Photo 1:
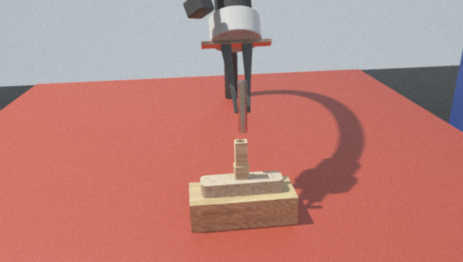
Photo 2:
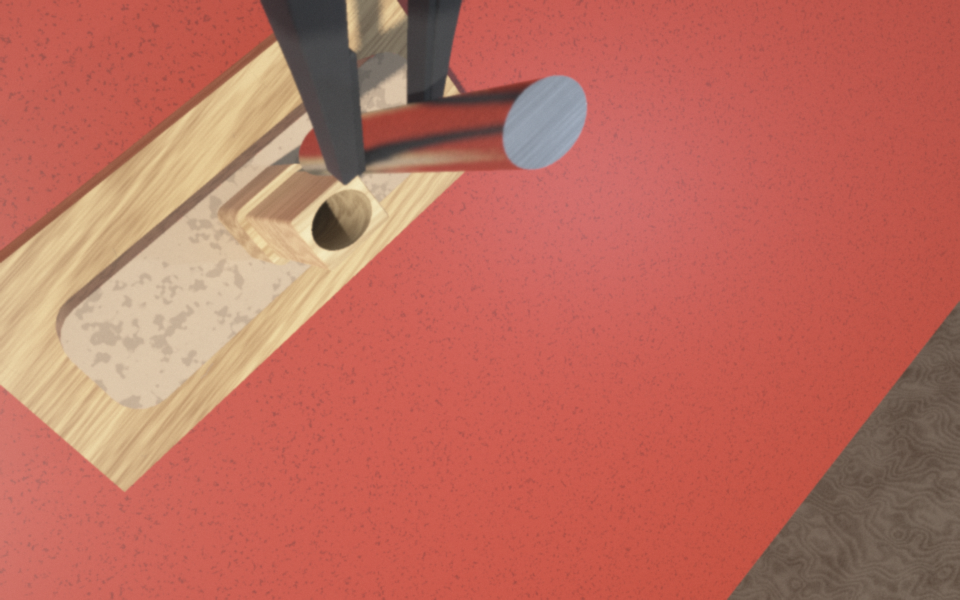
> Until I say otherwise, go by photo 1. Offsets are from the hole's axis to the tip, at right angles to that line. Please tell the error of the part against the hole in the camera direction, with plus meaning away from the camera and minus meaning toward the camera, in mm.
+16 mm
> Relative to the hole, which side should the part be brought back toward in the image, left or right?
Left
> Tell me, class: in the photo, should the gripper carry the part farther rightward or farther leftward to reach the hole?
It should carry it farther leftward.
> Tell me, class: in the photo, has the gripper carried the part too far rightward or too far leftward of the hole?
It has carried it too far rightward.
